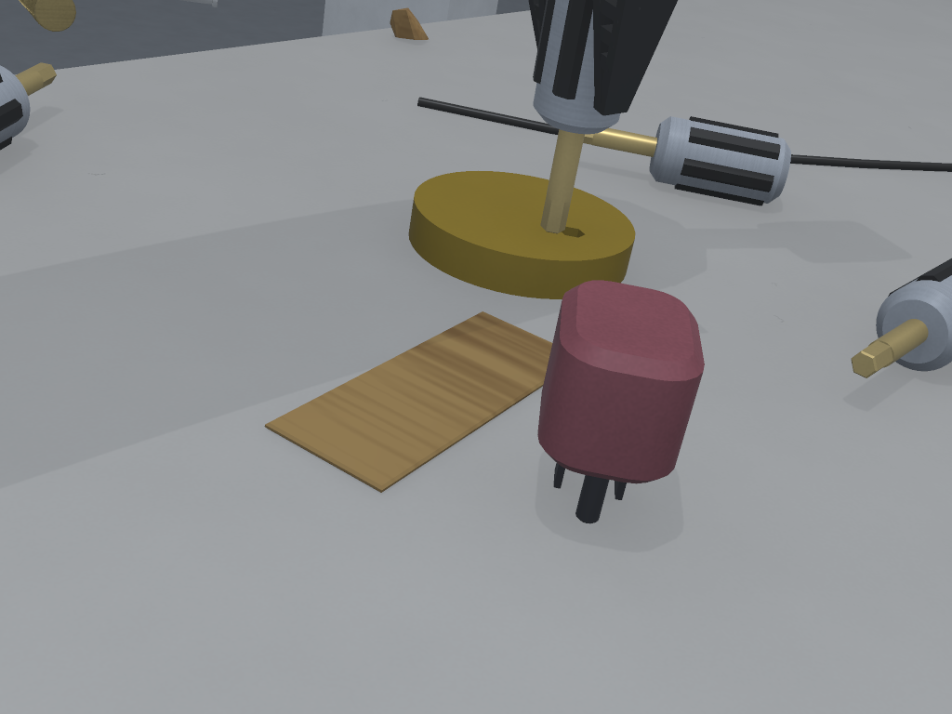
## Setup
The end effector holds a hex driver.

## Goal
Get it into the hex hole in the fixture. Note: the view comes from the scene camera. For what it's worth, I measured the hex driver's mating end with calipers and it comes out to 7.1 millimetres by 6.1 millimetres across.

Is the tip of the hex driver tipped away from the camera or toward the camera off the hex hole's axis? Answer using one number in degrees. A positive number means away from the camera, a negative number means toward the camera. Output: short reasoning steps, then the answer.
If it were straight, the hex driver would be seen about 69° from end-on
It's seen about 64° from end-on
Its upper end leans 69 - 64 = 5° toward the camera, so its tip points away from the camera
Final answer: 5

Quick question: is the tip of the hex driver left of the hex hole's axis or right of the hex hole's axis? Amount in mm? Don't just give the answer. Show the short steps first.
Tip at (552, 228), hex hole at (572, 232)
Gap along the axis ≈ 0.4 mm
Pushed straight in, it lands at (552, 229)
Its miss has a component of 19.8 px left
Scale that way ≈ 3.51 px/mm
Offset = 19.8 / 3.51 = 5.6 mm
Final answer: Left, 5.6 mm

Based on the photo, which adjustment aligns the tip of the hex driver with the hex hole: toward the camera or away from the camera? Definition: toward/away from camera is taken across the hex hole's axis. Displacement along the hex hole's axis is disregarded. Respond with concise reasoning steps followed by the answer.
Tip at (552, 228), hex hole at (572, 232)
Gap along the axis ≈ 0.4 mm
Pushed straight in, it lands at (552, 229)
Its miss has a component of 2.0 px toward the camera
Scale that way ≈ 1.28 px/mm
Offset = 2.0 / 1.28 = 1.6 mm
Final answer: Away

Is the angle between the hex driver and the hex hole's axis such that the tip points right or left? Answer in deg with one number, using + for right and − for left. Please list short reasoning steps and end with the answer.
Tip at (552, 228)
50 mm back along its center line: (586, 58)
If it were straight, that would be at (588, 54)
The difference has a component of 1.2 px left
At about 3.82 px/mm, that's 1.2 / 3.82 = 0.3 mm
Its upper end leans asin(0.3 / 50) = 0° that way
Final answer: 0
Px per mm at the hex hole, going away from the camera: 1.3
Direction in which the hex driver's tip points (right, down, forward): [-0.14, 0.83, 0.54]
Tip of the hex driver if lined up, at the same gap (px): (572, 230)
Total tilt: 4°
